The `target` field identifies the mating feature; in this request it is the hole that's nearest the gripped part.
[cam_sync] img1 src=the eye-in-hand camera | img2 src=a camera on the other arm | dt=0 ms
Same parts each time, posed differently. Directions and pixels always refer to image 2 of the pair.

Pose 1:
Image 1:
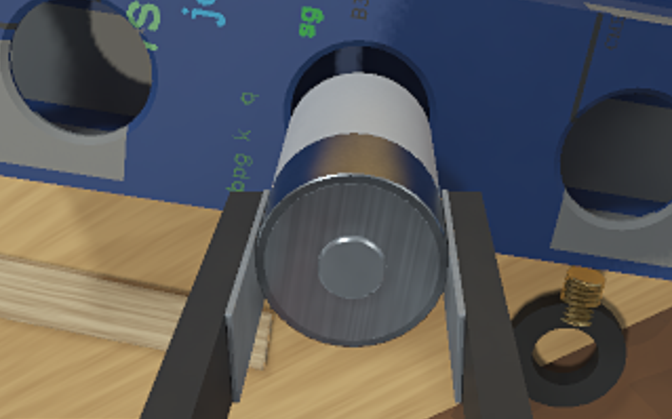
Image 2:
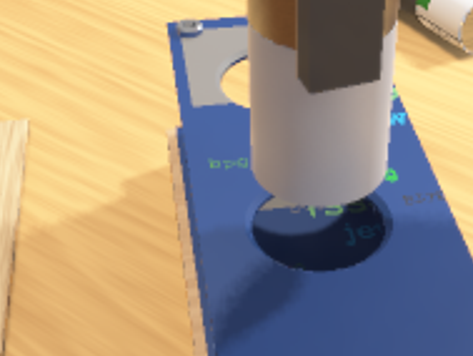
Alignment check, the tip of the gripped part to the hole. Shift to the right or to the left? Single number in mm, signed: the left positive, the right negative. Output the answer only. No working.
-0.2
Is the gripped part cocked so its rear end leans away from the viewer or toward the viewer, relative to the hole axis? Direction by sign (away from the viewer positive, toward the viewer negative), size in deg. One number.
0
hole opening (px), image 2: (318, 220)
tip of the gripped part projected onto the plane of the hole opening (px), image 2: (318, 221)
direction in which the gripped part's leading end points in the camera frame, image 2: [-0.02, 0.79, 0.62]
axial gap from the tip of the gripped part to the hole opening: 14.6 mm

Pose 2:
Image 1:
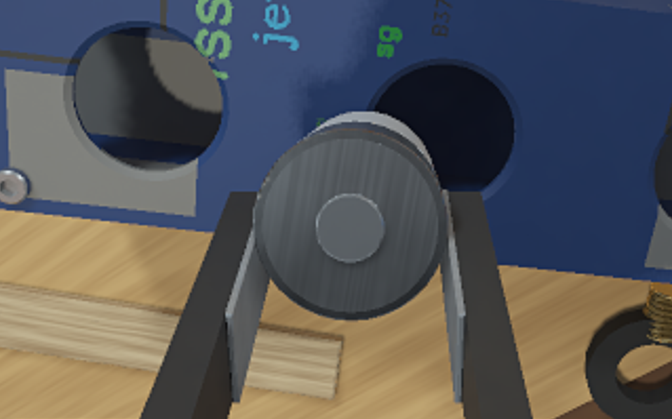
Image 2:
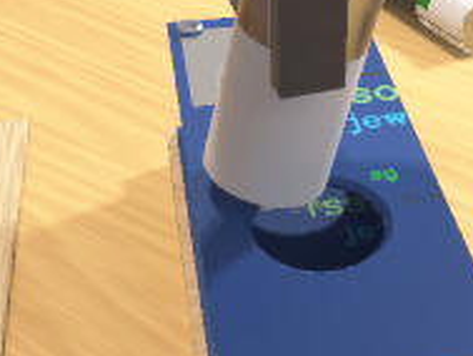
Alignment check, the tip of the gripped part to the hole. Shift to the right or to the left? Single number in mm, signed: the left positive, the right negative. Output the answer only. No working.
-11.1
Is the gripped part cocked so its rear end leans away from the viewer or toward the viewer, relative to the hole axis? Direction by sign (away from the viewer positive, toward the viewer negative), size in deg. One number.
5
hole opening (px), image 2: (318, 220)
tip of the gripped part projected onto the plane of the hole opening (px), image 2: (264, 184)
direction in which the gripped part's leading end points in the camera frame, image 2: [-0.25, 0.82, 0.52]
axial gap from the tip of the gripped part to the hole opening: 3.6 mm

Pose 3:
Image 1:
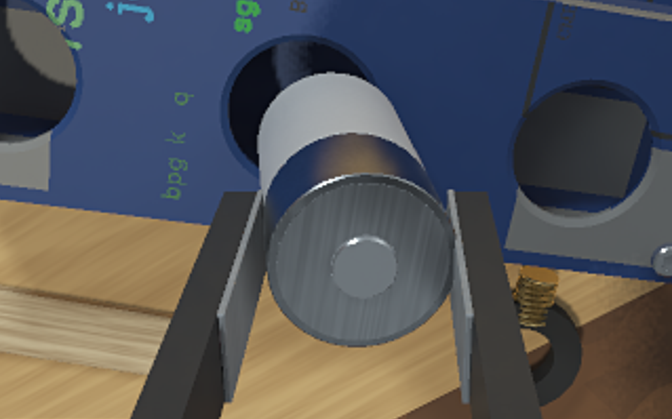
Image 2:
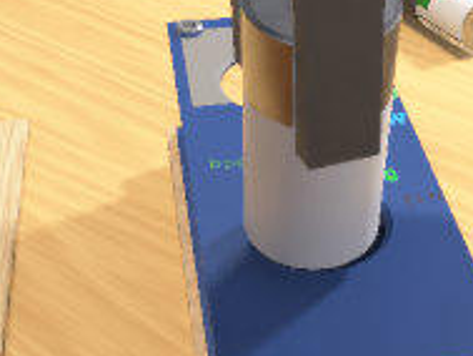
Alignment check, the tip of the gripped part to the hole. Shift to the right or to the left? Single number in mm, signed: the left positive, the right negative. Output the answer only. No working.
-1.5
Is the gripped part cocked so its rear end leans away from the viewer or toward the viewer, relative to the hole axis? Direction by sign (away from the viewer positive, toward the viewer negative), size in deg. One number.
-4
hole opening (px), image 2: (318, 220)
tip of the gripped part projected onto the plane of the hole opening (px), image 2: (310, 240)
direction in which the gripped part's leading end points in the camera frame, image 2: [-0.05, 0.75, 0.66]
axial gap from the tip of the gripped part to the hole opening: 5.2 mm
